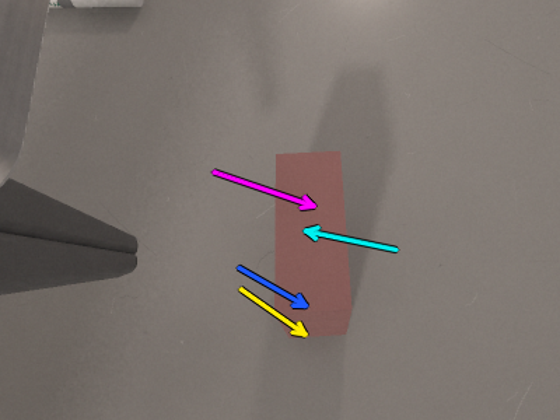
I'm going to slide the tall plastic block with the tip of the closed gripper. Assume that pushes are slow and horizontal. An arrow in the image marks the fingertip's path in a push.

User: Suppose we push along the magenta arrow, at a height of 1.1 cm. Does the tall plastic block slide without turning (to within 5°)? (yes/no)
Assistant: no
